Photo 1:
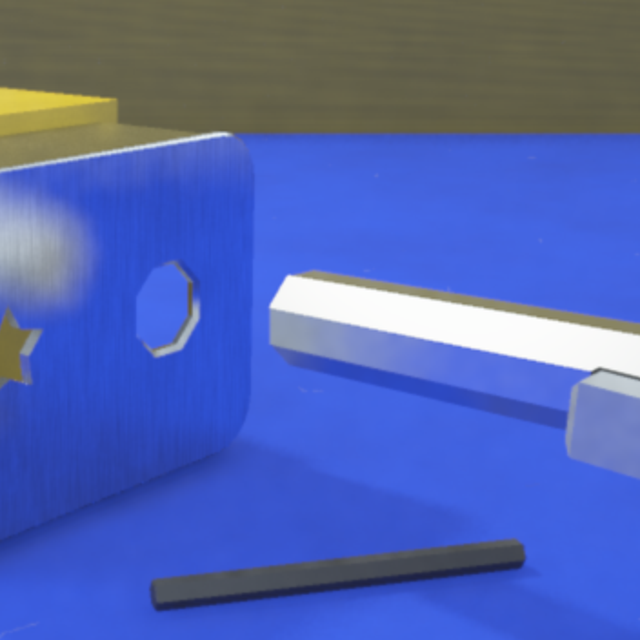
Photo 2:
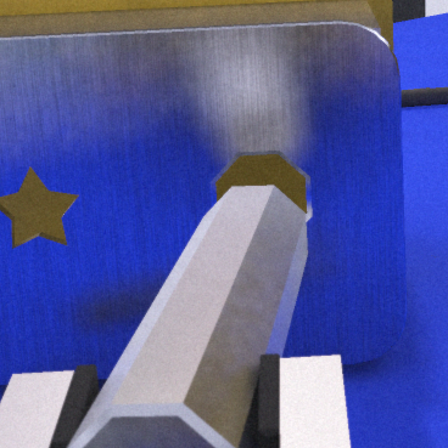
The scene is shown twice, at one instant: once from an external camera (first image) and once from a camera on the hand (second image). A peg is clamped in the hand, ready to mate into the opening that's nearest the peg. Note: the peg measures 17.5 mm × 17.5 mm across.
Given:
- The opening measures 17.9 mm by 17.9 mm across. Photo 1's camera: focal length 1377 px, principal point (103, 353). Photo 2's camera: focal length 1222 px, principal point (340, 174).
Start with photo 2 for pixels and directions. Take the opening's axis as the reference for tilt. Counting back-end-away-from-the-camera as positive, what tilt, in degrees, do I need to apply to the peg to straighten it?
2 degrees
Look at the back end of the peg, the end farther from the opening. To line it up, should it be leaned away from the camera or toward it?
Away
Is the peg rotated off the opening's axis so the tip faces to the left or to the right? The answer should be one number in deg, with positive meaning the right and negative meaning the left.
6
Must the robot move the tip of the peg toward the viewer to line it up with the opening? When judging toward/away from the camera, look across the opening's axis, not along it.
No
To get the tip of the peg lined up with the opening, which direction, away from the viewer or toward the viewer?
Away
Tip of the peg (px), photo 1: (298, 316)
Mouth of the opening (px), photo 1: (168, 308)
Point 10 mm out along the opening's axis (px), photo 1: (204, 316)
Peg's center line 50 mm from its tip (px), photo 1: (521, 361)
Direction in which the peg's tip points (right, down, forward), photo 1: [-0.64, -0.17, 0.75]
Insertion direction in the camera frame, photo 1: [-0.71, -0.19, 0.68]
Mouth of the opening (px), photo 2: (261, 199)
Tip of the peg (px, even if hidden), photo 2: (256, 233)
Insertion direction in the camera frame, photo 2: [-0.05, -0.28, 0.96]
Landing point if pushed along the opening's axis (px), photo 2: (259, 178)
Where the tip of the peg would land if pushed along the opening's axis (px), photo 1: (168, 288)
